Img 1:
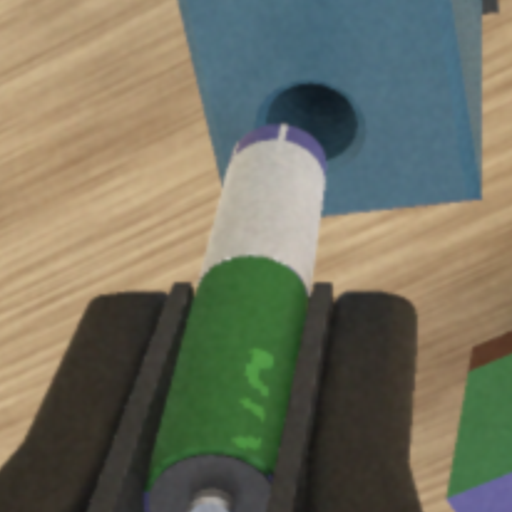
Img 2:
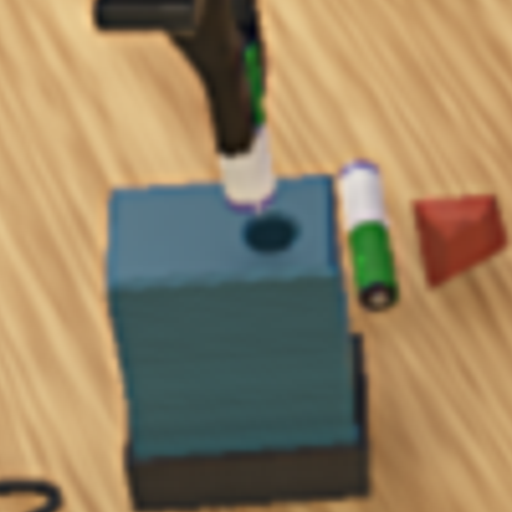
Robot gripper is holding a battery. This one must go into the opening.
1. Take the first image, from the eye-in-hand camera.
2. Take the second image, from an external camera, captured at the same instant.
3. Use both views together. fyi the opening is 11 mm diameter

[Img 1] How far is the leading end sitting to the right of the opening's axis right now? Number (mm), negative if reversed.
-2.5

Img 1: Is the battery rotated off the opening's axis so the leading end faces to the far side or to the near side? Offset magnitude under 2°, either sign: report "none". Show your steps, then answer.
If it were straight, the battery would be seen about 36° from end-on
It's seen about 35° from end-on
Its rear end leans 36 - 35 = 1° to the near side, so its leading end points to the far side
Answer: none

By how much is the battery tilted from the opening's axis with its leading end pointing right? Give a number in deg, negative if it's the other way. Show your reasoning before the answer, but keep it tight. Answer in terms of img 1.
Leading end at (278, 163)
30 mm back along its center line: (239, 366)
If it were straight, that would be at (223, 367)
The difference has a component of 14.9 px right
At about 11.68 px/mm, that's 14.9 / 11.68 = 1.3 mm
Its rear end leans asin(1.3 / 30) = 2° that way, so its leading end points left
Answer: -2

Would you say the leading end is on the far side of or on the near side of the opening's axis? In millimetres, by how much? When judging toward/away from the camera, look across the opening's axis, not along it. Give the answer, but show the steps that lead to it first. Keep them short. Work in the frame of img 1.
Img 1: leading end at (278, 163), opening at (310, 128)
Img 2: leading end at (250, 198), opening at (270, 231)
Let g be the gap along the axis, d the offset away from img 1's camera, and s the offset to the right in img 1
s ≈ -2.5 mm
In img 1 it looks 4.4 mm out along the axis: 0.56 g + 0.83 d + 0.01 s = 4.4
In img 2 it looks 7.6 mm out along the axis: 0.72 g - 0.32 d + 0.62 s = 7.6
Solving: g = 11.6 mm, d = -2.5 mm
Answer: near side, 2.5 mm
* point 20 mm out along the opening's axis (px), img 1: (285, 235)
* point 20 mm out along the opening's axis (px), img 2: (262, 164)
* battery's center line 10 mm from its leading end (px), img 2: (246, 163)
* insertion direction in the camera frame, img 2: [0.02, 0.72, 0.70]
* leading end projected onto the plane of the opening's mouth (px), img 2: (255, 237)
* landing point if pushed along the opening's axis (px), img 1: (294, 106)

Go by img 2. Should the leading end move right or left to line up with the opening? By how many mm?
right, 3.3 mm

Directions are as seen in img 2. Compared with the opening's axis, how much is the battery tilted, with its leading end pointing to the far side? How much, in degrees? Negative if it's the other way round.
-3
